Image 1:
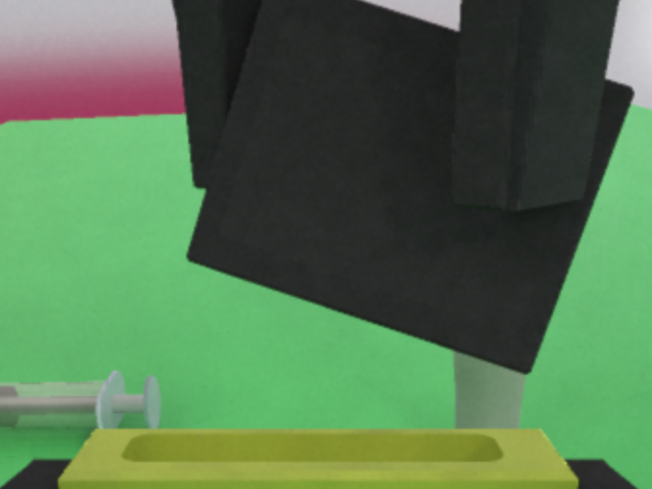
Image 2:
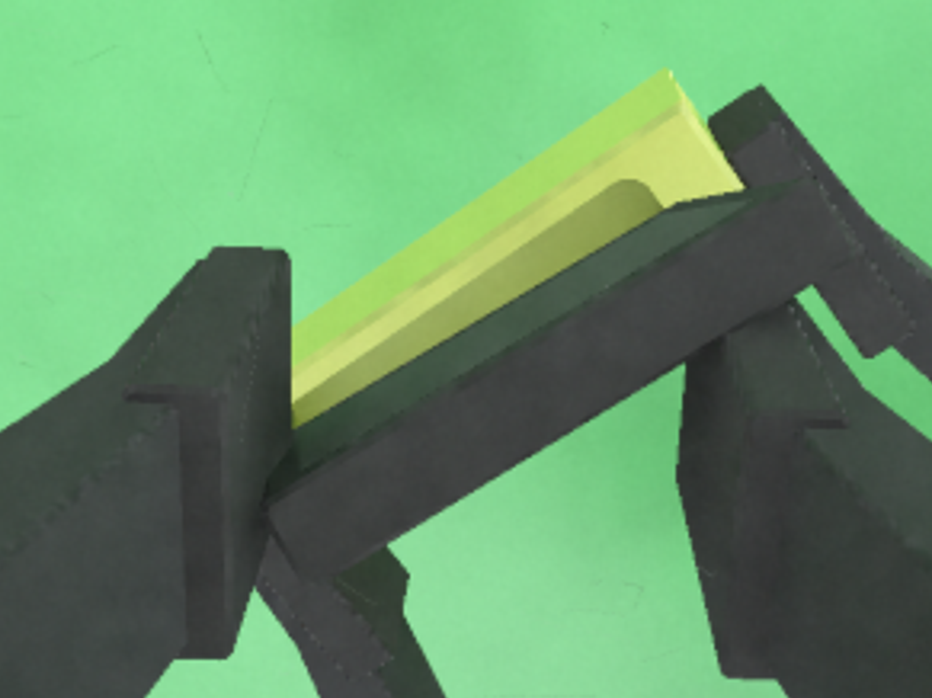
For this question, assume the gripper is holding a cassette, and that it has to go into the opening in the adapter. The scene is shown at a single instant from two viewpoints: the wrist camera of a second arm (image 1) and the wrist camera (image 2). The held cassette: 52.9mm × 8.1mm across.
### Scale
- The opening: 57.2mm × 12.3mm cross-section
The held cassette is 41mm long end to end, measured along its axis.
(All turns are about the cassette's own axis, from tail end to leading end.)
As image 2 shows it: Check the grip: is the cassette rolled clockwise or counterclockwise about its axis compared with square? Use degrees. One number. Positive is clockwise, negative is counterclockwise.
-33
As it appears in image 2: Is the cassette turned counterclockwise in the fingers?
Yes
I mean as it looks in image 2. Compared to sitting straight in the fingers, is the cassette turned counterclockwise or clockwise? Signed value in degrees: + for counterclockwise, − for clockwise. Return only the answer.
33
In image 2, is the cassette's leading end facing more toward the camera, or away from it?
Away
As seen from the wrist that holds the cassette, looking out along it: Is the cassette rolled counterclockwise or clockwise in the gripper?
Counterclockwise
